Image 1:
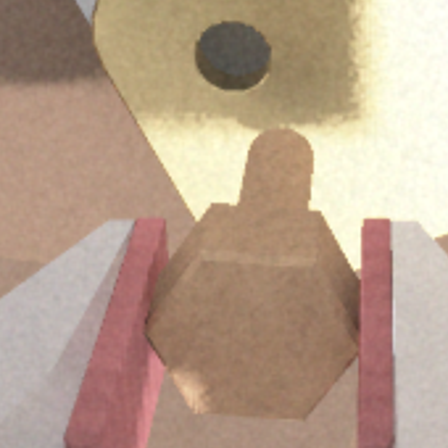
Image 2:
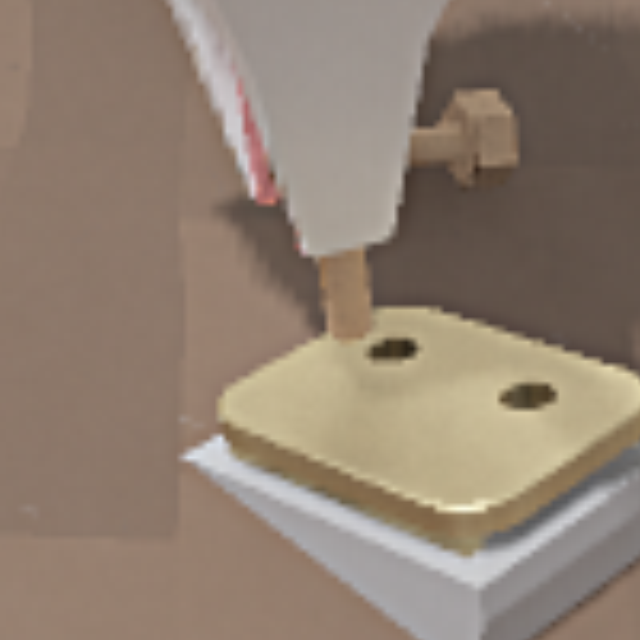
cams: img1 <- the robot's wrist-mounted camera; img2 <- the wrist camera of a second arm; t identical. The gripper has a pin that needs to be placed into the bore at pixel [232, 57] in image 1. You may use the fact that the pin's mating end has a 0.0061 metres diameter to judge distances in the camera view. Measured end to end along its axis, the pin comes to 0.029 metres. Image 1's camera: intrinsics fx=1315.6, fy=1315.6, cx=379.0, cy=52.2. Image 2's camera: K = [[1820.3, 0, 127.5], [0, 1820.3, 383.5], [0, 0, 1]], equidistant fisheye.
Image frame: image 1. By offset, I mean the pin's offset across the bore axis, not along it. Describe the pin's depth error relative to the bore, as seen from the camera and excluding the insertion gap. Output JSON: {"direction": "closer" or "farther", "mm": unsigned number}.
{"direction": "farther", "mm": 5.6}
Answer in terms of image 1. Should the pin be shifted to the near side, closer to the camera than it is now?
Yes
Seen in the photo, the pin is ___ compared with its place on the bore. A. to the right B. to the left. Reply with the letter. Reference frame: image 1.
A
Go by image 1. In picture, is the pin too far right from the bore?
Yes
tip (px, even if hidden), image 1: (281, 155)
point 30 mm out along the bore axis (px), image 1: (186, 216)
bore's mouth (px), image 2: (392, 349)
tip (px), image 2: (351, 332)
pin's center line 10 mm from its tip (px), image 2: (342, 263)
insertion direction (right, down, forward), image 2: [0.17, 0.88, 0.44]
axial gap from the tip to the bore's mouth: 6.6 mm
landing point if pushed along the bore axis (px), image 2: (357, 376)
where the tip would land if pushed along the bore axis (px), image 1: (286, 123)
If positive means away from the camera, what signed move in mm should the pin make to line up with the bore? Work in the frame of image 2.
+6.7 mm
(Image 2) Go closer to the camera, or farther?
Farther.
